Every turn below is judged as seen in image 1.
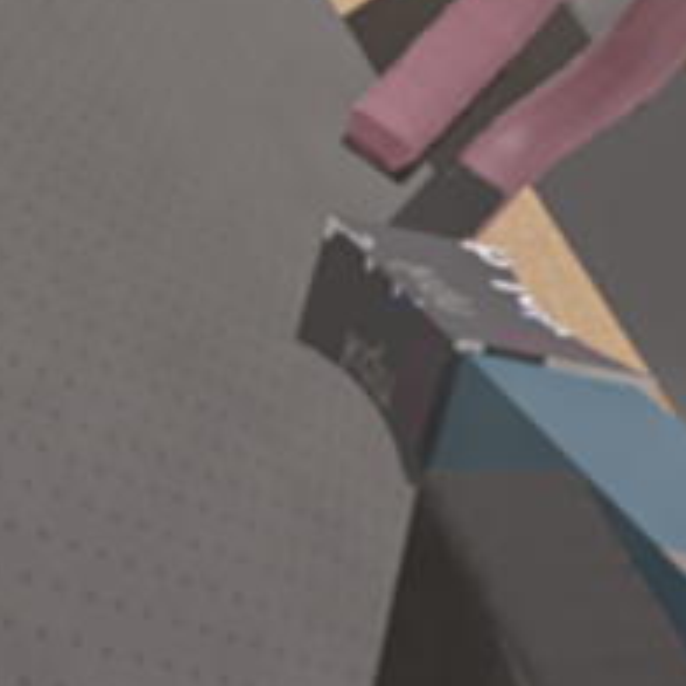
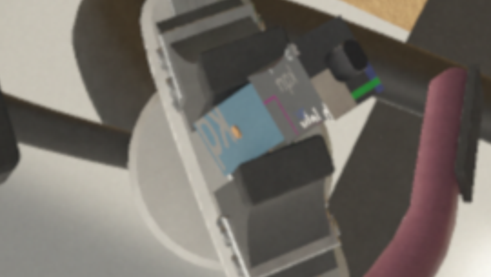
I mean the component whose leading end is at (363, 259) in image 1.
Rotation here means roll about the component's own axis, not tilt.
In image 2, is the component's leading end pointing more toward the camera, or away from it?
Toward
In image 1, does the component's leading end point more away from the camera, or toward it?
Away
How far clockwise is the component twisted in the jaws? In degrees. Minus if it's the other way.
+12
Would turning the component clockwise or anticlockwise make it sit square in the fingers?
Anticlockwise
